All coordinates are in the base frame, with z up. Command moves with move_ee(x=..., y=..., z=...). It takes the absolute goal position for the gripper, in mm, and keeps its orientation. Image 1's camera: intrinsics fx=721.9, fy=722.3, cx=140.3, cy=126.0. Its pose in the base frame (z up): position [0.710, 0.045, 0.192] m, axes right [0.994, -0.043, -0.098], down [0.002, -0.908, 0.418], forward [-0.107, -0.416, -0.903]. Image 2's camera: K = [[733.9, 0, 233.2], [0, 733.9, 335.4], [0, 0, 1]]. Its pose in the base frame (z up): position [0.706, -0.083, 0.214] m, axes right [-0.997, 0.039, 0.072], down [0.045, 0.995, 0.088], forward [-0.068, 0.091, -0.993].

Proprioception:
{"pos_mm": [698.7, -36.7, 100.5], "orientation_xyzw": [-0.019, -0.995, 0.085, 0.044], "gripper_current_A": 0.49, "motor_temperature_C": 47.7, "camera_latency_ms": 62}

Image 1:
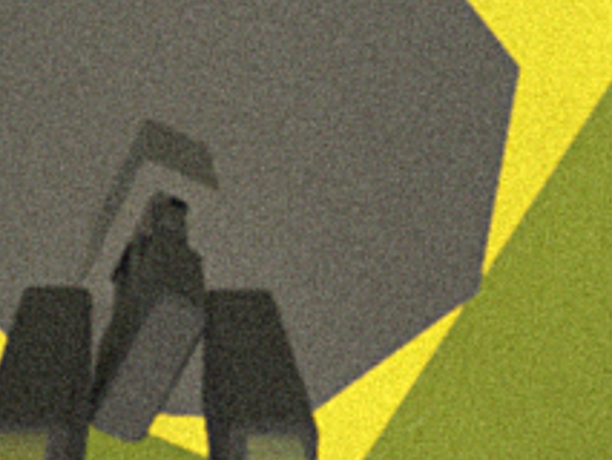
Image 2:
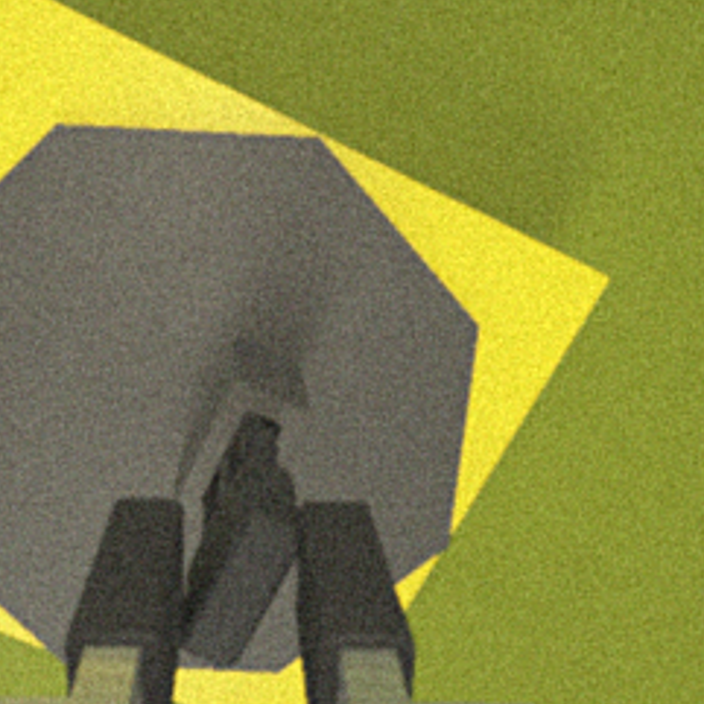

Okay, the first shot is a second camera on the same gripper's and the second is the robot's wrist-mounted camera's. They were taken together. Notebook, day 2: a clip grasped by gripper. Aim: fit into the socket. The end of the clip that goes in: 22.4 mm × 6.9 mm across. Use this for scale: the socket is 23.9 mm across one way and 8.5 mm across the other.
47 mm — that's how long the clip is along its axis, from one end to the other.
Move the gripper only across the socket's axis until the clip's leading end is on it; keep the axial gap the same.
move_ee(x=698.5, y=-36.2, z=100.4)
